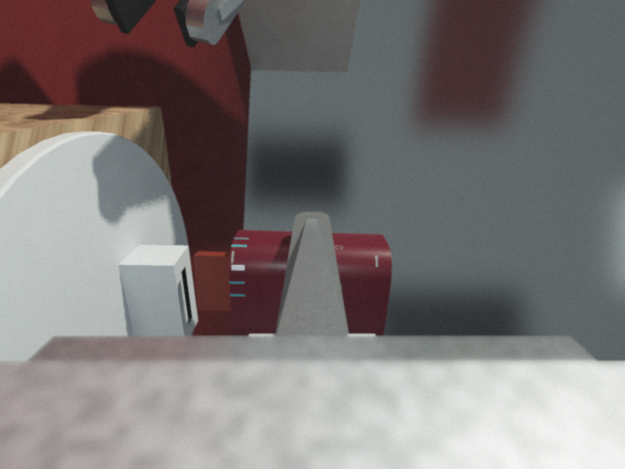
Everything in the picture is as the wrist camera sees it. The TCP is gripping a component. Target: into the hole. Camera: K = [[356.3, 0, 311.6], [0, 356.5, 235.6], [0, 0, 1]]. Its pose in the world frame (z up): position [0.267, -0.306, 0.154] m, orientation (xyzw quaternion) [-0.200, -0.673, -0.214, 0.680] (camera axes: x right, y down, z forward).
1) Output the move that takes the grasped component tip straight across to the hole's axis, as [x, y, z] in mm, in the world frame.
[-2.3, 8.5, 0.0]

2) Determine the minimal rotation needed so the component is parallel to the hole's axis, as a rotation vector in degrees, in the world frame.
[1, 0, 0]

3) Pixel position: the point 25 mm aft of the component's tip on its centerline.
x=277, y=283

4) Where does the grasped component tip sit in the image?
x=197, y=281

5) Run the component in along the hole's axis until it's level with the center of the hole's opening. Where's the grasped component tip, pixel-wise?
x=180, y=281

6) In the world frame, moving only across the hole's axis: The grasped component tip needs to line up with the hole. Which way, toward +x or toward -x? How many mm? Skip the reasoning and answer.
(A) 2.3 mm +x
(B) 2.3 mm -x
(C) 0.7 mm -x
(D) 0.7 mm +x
B

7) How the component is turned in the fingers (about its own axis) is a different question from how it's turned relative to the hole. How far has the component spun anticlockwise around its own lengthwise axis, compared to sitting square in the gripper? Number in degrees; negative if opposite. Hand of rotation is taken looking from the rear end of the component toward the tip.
0

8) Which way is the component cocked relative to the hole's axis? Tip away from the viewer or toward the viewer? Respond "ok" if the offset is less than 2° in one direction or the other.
ok

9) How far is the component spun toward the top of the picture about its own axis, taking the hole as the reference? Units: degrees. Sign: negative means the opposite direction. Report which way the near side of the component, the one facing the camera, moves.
2

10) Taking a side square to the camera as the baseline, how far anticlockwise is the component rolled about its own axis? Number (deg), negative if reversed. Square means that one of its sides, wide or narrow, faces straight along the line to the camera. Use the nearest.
29

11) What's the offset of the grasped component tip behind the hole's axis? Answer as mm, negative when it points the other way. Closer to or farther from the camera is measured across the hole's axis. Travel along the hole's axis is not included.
-7.4

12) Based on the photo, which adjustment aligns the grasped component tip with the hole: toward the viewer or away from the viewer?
away

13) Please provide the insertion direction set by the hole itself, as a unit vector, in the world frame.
[0.00, 0.00, -1.00]

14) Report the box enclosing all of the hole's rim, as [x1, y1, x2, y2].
[181, 266, 192, 324]
